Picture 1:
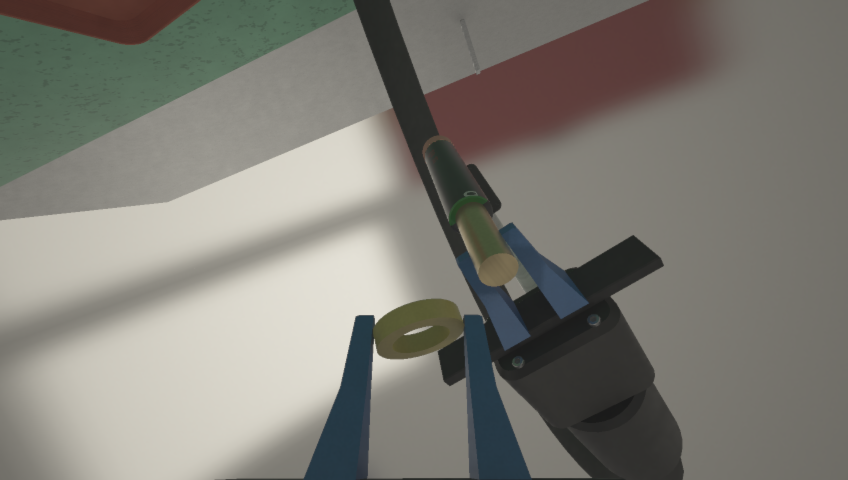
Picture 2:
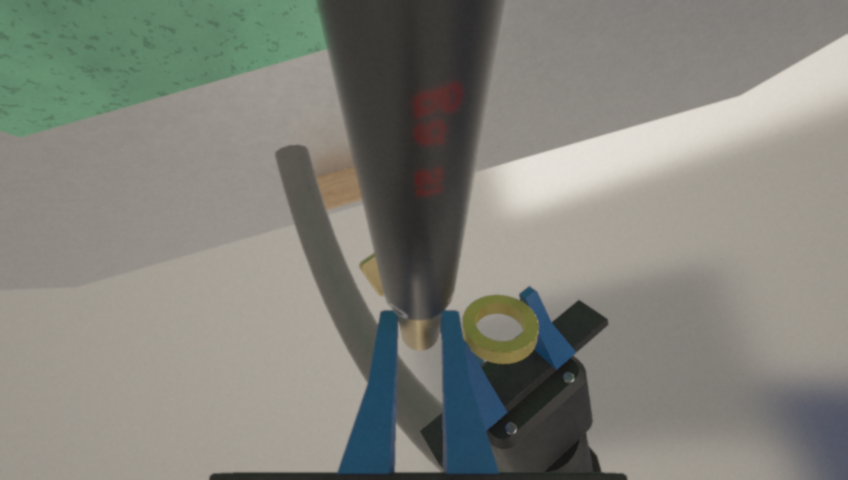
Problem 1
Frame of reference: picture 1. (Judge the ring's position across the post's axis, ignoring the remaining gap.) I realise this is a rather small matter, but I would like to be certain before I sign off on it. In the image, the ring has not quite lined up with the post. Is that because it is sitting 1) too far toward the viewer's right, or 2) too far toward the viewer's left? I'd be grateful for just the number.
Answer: 2
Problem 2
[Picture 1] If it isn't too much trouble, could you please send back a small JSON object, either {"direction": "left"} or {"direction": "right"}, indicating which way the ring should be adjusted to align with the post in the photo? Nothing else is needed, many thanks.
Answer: {"direction": "right"}
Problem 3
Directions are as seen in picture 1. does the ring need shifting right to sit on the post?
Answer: yes
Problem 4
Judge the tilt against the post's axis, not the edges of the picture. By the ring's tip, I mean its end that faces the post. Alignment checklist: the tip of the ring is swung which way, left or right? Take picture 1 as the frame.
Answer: left
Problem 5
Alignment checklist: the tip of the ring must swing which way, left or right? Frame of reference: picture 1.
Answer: right
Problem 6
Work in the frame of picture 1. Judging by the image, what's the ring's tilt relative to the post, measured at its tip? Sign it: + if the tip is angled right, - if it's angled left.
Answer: -3°
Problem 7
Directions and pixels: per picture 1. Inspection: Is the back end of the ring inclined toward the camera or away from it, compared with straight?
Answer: The back end is inclined 21° away from the camera.
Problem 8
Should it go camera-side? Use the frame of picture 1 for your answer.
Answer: Yes.
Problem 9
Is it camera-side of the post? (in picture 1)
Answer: No.
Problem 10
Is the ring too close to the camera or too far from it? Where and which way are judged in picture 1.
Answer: Too far
